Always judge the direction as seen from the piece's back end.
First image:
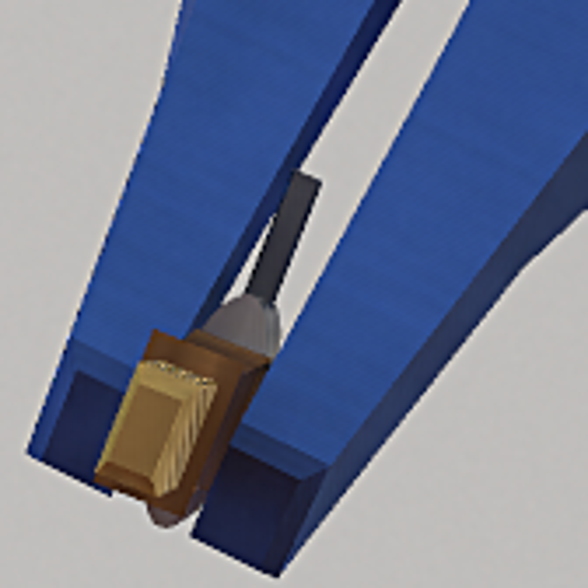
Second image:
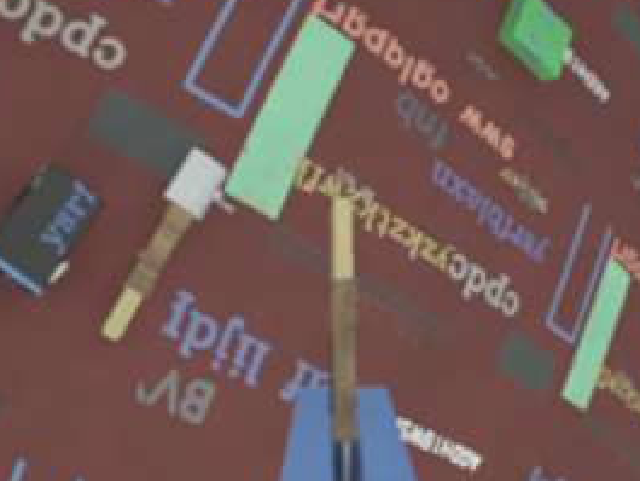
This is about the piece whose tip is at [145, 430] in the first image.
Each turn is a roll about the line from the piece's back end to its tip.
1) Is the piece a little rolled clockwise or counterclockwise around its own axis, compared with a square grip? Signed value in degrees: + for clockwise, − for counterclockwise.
+4.6
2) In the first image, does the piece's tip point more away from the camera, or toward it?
Toward
